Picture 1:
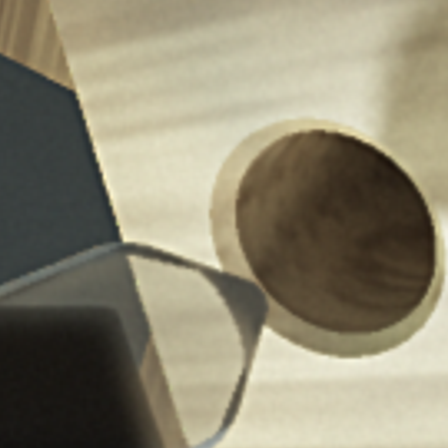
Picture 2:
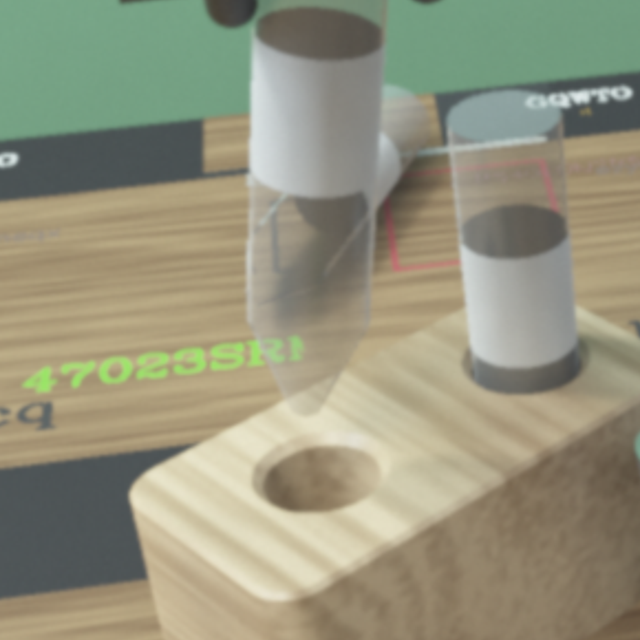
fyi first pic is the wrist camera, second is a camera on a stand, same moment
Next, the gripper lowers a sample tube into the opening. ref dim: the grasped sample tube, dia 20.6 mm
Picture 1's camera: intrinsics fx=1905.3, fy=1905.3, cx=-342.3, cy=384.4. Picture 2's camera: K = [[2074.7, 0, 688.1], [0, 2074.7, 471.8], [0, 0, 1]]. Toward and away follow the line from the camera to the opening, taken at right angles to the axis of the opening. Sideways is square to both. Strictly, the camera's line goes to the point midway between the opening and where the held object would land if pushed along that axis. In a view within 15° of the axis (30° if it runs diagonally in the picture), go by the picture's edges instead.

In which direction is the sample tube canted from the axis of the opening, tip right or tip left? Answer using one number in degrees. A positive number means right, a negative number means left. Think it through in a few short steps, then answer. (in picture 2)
Tip at [305, 408]
50 mm back along its center line: [315, 154]
If it were straight, that would be at [262, 156]
The difference has a component of 51.9 px right
At about 6.19 px/mm, that's 51.9 / 6.19 = 8.4 mm
Its back end leans asin(8.4 / 50) = 10° that way, so its tip points left
Answer: -10
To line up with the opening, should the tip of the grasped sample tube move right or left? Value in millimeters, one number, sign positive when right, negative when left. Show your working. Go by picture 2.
Tip at [305, 408], opening at [321, 471]
Gap along the axis ≈ 14.2 mm
Pushed straight in, it lands at [316, 472]
Its miss has a component of 5.3 px left
Scale that way ≈ 5.59 px/mm
Offset = 5.3 / 5.59 = 0.9 mm
Answer: 0.9
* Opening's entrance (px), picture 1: [322, 240]
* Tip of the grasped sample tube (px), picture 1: [242, 304]
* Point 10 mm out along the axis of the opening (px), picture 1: [267, 278]
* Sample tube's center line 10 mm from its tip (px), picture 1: [188, 331]
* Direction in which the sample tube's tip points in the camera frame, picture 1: [0.70, -0.27, 0.66]
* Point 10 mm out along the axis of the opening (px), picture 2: [313, 426]
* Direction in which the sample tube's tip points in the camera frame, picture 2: [-0.14, 0.82, 0.56]
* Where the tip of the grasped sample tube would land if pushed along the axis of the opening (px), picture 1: [321, 249]
